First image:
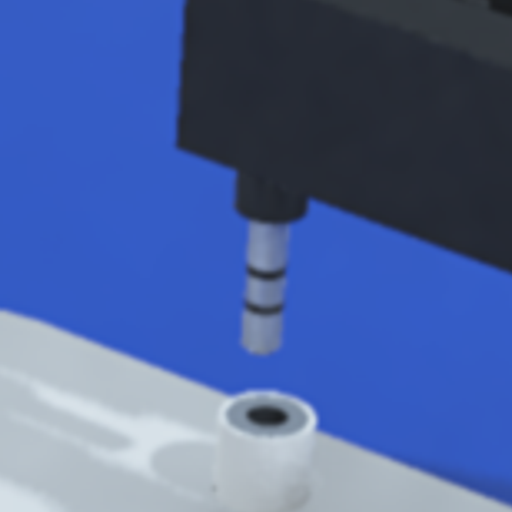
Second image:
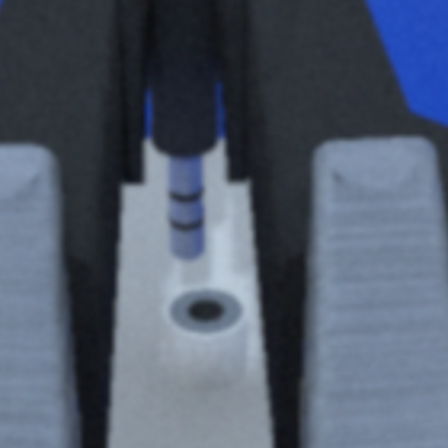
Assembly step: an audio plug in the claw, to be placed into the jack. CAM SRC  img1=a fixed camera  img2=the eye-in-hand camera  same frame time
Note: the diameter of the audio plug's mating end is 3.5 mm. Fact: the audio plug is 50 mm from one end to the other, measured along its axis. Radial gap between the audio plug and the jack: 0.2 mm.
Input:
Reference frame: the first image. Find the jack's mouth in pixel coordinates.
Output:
[267, 416]

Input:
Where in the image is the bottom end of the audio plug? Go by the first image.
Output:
[260, 348]

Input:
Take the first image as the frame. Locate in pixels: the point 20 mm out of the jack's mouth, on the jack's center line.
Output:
[281, 218]

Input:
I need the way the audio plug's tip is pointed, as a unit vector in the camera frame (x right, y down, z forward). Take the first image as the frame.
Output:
[-0.08, 0.88, 0.47]

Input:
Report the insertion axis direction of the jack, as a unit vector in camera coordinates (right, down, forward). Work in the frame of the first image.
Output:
[-0.08, 0.88, 0.47]

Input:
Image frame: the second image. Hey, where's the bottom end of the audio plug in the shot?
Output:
[187, 253]

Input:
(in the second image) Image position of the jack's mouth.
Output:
[205, 311]

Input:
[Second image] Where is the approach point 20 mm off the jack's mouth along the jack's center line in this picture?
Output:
[204, 155]

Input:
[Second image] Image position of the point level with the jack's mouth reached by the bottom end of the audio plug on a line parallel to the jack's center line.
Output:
[188, 310]

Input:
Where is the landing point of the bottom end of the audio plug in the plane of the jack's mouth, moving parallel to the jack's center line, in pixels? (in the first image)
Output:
[255, 424]

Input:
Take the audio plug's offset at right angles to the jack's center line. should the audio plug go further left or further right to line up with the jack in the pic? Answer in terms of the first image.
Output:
further right

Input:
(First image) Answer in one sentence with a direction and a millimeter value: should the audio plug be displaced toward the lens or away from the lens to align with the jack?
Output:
It should be displaced 1.5 mm away from the lens.

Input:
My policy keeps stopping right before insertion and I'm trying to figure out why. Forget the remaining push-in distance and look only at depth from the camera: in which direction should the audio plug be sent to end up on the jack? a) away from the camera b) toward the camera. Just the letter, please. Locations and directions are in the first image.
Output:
a

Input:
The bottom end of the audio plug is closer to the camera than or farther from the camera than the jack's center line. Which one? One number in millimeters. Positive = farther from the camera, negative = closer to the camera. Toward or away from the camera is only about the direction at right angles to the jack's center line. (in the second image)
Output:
0.1
